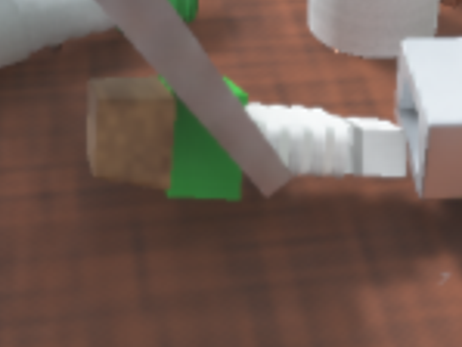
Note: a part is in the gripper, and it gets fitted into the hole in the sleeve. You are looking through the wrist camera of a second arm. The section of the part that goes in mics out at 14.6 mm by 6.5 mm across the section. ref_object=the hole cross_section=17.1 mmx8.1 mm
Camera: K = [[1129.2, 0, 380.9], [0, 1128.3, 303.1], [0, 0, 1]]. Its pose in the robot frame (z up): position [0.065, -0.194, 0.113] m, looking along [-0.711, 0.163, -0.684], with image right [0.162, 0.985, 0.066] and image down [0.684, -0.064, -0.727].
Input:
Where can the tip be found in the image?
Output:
(394, 146)

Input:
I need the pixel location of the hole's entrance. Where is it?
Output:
(409, 118)

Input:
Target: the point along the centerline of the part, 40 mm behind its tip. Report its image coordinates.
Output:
(129, 128)

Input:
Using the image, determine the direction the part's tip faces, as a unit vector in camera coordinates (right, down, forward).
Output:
[0.95, 0.02, 0.31]

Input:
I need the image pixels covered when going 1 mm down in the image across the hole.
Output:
6.8

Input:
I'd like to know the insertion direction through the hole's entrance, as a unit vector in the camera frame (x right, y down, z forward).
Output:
[0.98, -0.06, 0.16]

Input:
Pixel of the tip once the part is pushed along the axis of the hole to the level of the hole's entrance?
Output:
(403, 146)

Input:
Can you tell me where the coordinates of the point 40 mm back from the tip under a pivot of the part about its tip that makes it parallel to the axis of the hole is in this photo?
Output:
(129, 157)

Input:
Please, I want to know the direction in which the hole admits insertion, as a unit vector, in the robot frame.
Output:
[0.00, 1.00, 0.00]

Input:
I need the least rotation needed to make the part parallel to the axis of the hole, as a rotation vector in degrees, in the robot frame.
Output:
[9, 0, -3]

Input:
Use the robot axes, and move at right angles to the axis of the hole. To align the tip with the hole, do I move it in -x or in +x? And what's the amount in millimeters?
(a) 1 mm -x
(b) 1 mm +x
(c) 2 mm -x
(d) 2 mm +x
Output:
d

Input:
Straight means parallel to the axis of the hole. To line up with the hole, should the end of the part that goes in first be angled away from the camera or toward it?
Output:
toward

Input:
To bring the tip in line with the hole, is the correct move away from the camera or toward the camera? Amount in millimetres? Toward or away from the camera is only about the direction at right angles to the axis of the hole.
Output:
Hard to tell from this view: somewhere between 14 mm toward and 3 mm toward. A closer look or another angle would help.

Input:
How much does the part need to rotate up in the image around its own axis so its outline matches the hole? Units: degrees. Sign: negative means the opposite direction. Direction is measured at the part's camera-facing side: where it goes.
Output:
-25

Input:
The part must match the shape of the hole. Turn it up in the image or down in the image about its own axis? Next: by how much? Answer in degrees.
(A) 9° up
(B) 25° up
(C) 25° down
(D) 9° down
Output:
C

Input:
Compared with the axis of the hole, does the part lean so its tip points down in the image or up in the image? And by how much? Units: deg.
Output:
down, 6°

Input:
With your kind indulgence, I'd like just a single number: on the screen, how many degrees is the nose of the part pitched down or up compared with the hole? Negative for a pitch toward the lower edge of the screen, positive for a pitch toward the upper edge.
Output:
-6°

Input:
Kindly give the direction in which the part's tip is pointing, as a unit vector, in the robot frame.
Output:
[-0.05, 0.99, -0.16]
